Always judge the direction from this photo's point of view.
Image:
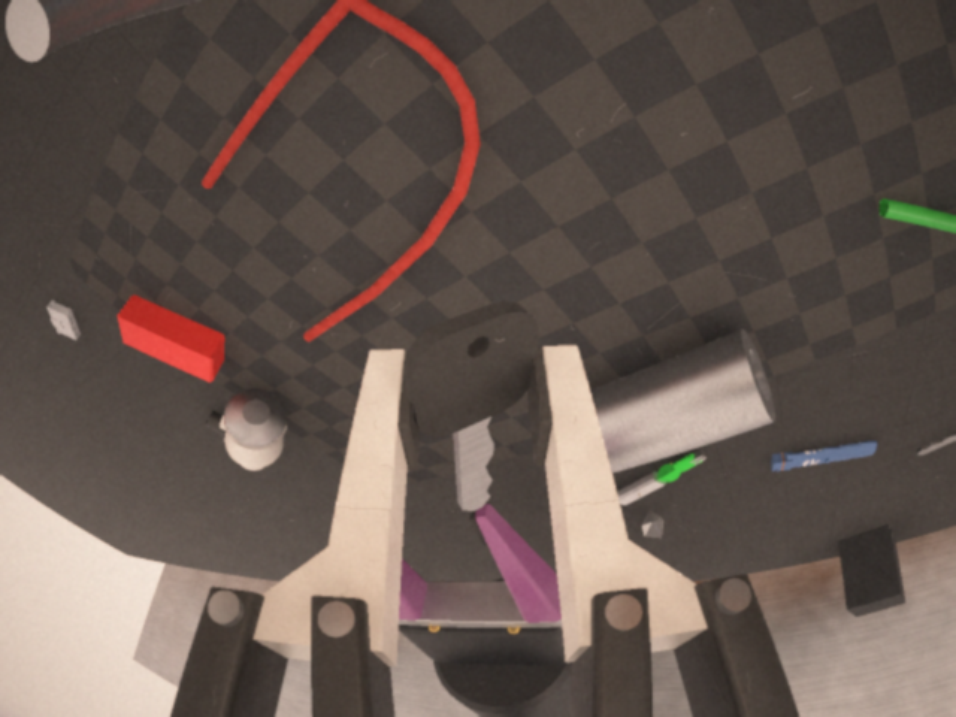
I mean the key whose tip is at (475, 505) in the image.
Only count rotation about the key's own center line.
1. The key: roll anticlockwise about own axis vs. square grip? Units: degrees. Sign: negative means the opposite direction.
28
